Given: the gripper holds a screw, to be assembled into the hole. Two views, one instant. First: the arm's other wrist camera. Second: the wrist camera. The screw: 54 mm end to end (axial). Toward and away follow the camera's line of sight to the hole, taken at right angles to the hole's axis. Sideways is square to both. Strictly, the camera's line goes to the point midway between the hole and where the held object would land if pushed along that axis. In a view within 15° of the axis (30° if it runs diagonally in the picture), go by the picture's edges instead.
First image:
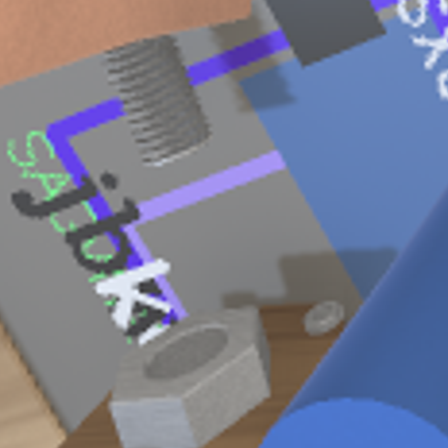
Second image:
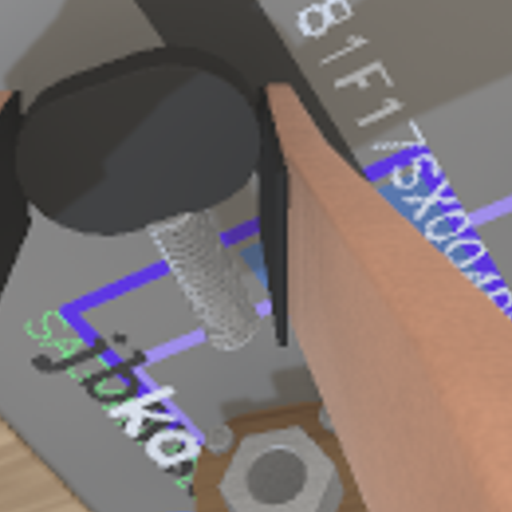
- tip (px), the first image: (179, 149)
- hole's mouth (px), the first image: (187, 350)
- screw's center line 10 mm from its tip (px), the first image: (155, 90)
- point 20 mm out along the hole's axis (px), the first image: (149, 231)
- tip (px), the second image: (234, 328)
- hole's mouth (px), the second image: (275, 474)
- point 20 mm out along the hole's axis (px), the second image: (248, 402)
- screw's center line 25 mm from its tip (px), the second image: (179, 223)
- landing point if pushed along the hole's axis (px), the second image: (270, 427)
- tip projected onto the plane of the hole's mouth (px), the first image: (225, 305)
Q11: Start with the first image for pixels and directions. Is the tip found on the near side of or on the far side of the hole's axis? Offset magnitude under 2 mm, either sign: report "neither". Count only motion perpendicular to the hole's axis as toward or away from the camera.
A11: far side
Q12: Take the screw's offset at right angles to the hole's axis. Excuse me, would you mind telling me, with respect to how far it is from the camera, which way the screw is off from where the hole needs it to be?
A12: Too far from the camera
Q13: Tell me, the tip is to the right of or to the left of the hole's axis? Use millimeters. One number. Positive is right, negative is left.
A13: 6.3
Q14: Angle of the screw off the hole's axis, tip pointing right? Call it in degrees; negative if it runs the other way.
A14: 4
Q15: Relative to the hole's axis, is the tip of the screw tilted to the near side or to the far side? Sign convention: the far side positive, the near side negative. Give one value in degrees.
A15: -5
